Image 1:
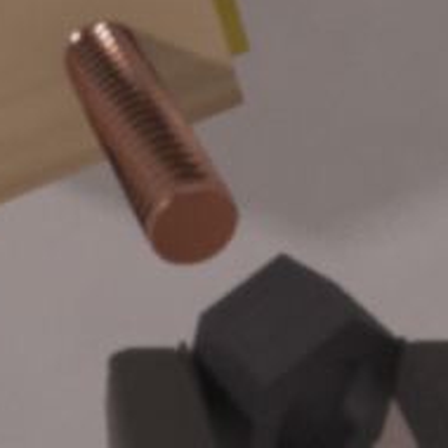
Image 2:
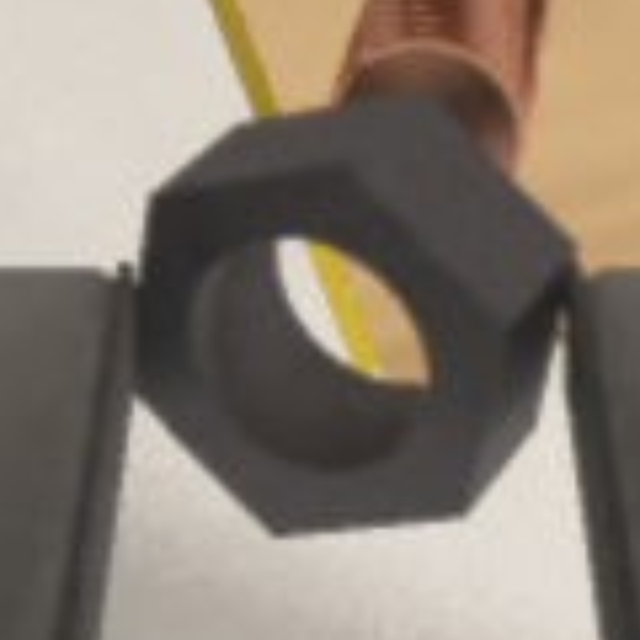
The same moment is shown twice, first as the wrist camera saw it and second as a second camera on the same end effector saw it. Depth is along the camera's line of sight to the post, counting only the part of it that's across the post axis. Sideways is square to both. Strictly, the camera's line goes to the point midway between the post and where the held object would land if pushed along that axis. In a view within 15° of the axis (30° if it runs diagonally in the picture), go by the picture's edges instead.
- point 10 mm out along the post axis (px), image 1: (235, 301)
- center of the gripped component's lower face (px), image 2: (389, 272)

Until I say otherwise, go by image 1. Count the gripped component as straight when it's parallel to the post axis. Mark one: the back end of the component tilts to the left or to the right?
right

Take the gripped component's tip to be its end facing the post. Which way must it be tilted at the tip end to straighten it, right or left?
right

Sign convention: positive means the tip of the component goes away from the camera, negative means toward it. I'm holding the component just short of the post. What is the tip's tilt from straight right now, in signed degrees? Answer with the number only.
-8

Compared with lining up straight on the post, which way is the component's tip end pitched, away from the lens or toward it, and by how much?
Toward the lens, 8°
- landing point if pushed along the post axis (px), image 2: (425, 136)
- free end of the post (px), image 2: (424, 135)
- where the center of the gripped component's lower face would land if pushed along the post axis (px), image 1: (194, 227)
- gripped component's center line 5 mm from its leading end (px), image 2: (341, 321)
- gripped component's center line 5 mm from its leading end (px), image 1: (296, 383)
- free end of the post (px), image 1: (194, 227)
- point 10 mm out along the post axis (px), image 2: (401, 224)
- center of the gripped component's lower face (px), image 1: (256, 341)
